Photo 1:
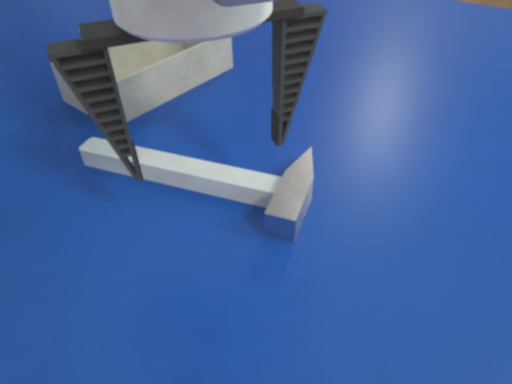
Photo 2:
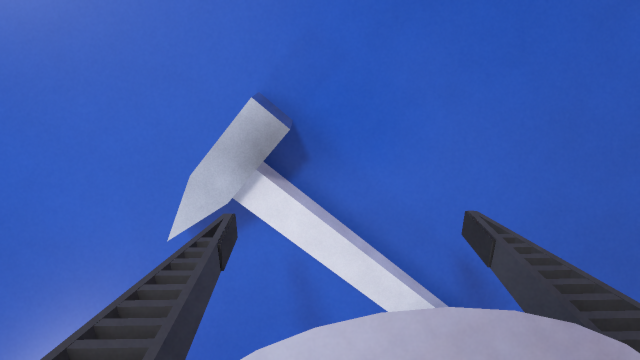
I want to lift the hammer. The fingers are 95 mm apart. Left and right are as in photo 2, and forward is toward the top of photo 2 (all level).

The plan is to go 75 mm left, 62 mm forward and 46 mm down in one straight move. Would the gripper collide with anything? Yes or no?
No
